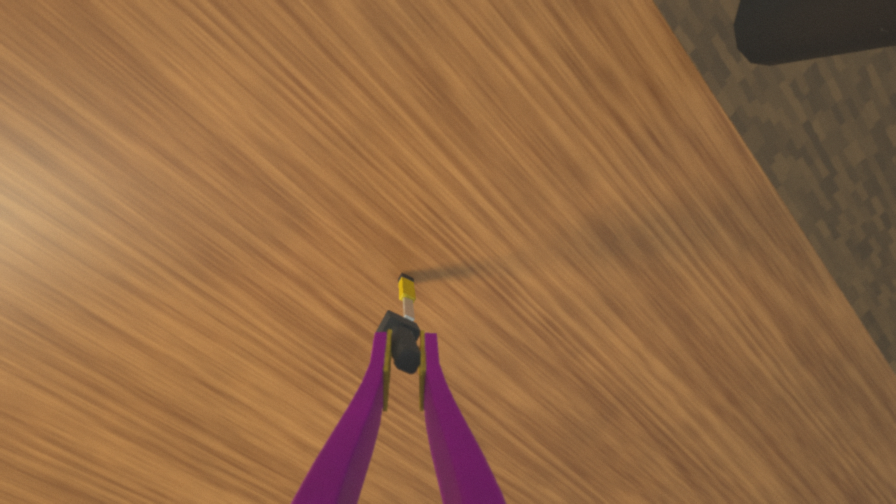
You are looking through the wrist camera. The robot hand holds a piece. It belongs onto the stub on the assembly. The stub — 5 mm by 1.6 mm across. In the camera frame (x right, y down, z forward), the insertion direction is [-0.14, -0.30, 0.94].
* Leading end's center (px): (396,327)
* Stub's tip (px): (409,318)
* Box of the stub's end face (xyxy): [403, 315, 414, 322]
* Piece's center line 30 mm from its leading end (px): (406,355)
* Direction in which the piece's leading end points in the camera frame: [-0.24, -0.12, 0.96]
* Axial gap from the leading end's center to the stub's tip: 20 mm
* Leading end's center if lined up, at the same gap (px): (411,340)
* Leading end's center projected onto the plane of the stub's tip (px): (396,306)
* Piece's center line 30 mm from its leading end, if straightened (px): (397,370)
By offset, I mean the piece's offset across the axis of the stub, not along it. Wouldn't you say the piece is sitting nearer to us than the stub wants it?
Yes
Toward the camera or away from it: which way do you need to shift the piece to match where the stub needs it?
Away
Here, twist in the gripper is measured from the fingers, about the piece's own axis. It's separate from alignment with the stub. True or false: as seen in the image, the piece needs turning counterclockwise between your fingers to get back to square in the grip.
True
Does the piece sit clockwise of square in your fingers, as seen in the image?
Yes
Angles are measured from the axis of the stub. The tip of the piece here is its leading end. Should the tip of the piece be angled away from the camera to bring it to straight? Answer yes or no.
no
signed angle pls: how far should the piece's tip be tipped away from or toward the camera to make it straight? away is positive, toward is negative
-10°
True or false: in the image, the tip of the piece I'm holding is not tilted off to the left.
False
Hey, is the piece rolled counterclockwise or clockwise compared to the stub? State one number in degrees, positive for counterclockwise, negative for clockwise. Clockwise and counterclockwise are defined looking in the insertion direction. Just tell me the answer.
-1
